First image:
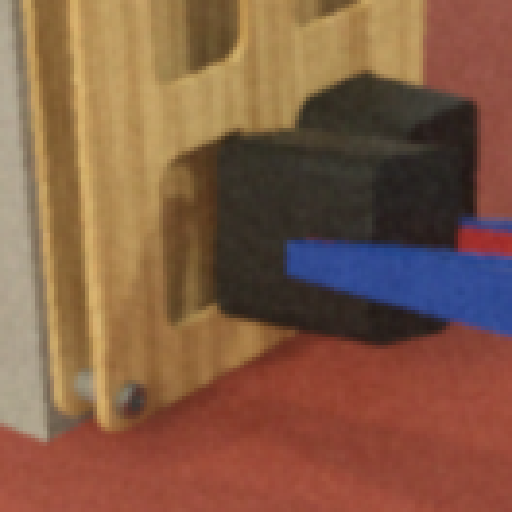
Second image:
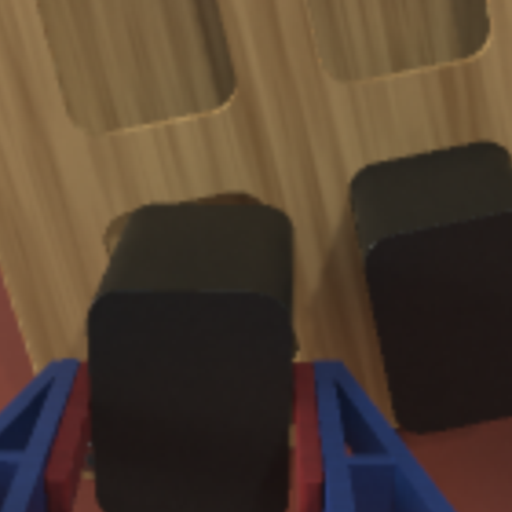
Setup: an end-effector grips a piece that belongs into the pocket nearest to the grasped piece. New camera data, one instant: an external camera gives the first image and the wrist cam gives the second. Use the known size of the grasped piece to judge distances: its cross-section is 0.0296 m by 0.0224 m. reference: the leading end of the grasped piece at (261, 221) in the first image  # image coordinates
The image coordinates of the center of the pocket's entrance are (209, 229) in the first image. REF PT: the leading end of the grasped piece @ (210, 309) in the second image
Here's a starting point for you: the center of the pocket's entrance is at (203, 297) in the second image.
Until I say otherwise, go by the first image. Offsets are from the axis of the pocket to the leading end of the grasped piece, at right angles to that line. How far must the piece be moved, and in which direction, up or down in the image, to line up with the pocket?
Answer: 3.7 mm down
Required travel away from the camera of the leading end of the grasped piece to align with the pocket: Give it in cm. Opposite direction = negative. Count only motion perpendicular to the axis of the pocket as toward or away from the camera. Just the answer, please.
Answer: -0.01
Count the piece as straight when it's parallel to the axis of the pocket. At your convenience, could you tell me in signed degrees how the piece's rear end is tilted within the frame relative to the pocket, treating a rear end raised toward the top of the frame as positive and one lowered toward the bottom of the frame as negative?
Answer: +6°
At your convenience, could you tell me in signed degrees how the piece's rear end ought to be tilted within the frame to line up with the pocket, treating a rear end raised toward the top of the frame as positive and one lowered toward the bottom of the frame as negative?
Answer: -6°
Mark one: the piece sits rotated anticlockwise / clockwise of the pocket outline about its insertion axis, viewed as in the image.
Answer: clockwise
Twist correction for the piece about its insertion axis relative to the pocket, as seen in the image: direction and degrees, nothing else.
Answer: counterclockwise 12°
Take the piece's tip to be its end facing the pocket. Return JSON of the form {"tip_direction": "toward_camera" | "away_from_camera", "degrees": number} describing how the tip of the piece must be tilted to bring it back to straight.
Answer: {"tip_direction": "toward_camera", "degrees": 4}
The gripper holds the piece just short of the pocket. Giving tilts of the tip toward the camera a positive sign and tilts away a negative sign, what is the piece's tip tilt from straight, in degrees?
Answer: -4°
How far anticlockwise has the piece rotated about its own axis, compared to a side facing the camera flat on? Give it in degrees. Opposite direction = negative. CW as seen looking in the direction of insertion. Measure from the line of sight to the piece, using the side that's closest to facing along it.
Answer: +12
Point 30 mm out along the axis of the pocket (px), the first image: (351, 274)
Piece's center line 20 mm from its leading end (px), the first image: (356, 237)
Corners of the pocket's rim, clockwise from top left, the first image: (158, 164), (251, 121), (256, 288), (166, 336)
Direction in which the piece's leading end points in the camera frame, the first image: [-0.75, -0.22, 0.62]
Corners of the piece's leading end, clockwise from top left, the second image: (123, 202), (295, 205), (292, 410), (130, 406)
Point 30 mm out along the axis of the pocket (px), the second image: (195, 413)
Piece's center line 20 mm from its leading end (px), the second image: (198, 371)
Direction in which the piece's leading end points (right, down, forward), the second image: [0.04, -0.25, 0.97]
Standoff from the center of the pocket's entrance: 0.99 cm
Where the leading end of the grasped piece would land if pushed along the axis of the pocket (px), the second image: (212, 275)
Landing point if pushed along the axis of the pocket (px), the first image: (216, 207)
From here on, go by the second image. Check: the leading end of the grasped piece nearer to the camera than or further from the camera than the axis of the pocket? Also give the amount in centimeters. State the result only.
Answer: 0.36 cm nearer
